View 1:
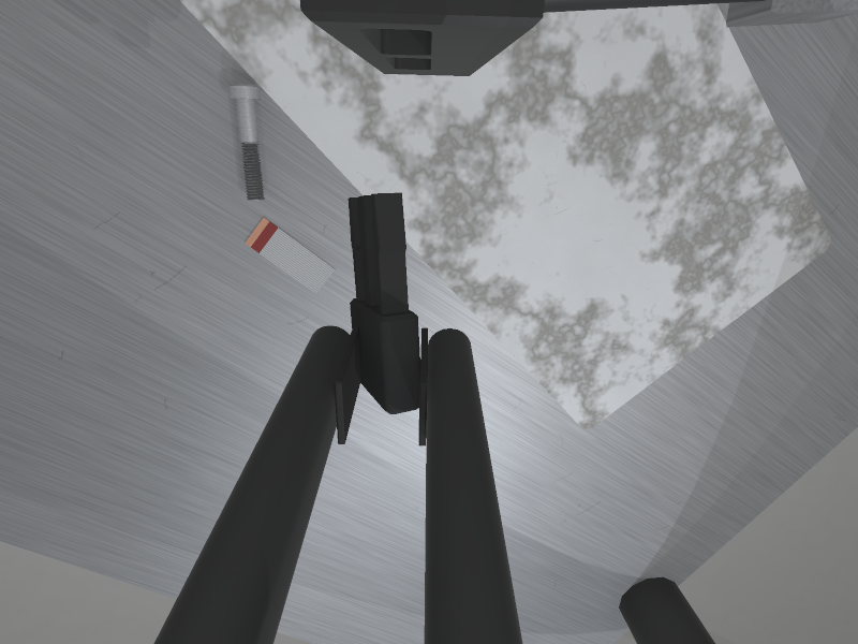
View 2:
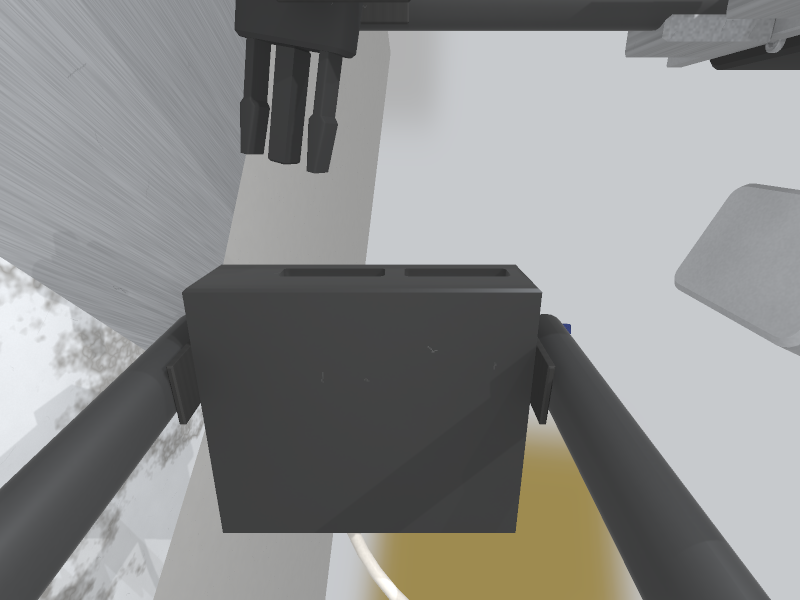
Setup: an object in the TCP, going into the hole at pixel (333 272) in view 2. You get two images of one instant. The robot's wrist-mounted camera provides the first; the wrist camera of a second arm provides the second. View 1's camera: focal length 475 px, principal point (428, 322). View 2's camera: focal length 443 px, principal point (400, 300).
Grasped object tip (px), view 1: (372, 195)
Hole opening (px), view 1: (410, 64)
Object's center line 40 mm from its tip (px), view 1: (384, 359)
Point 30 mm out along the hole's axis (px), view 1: (409, 224)
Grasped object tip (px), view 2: (284, 162)
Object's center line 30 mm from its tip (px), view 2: (295, 27)
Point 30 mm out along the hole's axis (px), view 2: (326, 147)
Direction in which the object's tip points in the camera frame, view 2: [-0.19, 0.90, 0.39]
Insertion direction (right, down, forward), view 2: [0.00, 0.94, 0.33]
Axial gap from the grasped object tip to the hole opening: 26.3 mm
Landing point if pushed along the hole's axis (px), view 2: (292, 263)
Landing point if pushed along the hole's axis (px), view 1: (370, 68)
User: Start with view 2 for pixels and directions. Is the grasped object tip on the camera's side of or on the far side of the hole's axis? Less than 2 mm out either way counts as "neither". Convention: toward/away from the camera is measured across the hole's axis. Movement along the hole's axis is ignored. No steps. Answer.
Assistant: Far side
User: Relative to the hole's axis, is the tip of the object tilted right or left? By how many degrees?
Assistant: Left, 10 degrees
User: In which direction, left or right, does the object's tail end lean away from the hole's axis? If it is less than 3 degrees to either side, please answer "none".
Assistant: Right
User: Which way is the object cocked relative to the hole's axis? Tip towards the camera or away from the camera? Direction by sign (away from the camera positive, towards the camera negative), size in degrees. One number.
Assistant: 6
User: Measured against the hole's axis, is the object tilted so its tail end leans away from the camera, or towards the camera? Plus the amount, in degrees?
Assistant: Towards, 6 degrees
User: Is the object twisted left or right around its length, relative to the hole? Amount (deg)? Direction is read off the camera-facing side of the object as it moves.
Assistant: Left, 23 degrees
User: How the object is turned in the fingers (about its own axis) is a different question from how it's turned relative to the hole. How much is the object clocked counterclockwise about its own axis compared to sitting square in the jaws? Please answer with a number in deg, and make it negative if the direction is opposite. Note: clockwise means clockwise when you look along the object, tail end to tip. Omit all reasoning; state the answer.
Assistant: -23
